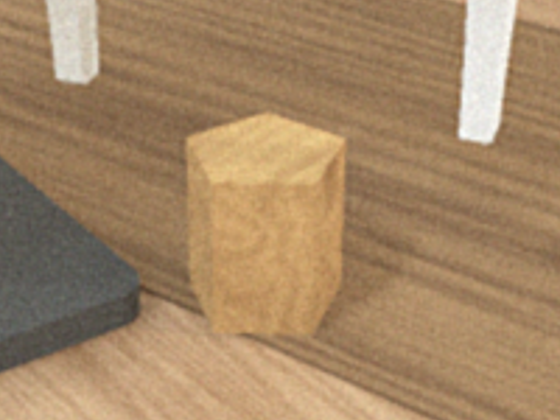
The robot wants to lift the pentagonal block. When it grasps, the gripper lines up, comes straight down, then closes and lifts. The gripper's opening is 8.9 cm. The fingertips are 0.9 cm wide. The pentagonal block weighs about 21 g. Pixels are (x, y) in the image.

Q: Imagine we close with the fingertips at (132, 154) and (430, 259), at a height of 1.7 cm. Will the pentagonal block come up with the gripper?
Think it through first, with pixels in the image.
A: Way in: clear.
The fingers overlap it by 2.3 cm from their tips.
Width at the pads: 2.6 cm
Once gripped, the pads press on it about 20° from head-on.
Weight: about 21 g
Center of mass: (264, 225), 1.4 cm horizontally from the middle of where it's gripped
The pads can hold that.
Answer: Yes.
